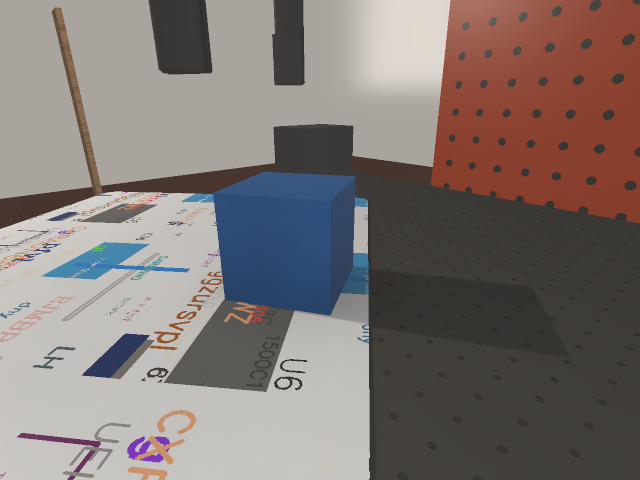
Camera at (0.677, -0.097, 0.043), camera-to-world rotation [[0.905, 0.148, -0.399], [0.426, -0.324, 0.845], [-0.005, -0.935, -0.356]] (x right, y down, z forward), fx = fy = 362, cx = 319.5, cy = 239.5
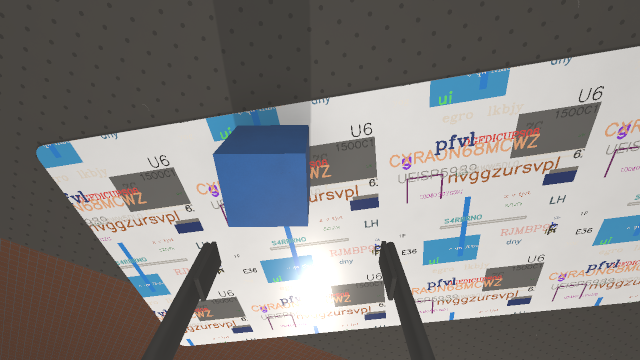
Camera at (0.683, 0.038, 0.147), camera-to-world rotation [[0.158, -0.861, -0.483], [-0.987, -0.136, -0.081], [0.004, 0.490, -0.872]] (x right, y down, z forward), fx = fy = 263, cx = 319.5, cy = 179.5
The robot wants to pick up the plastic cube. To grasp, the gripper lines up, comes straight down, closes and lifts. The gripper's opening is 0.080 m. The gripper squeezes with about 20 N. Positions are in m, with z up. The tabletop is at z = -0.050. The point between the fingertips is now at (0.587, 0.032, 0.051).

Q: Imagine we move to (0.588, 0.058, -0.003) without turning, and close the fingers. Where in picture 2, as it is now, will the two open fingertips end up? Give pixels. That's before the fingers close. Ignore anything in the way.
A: (206, 187) and (326, 187)

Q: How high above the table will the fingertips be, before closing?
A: 0.047 m

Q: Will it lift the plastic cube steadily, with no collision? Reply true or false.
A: true

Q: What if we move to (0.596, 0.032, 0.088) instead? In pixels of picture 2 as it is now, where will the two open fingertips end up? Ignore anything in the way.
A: (183, 310) and (407, 309)

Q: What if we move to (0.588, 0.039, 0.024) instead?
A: (222, 216) and (359, 215)
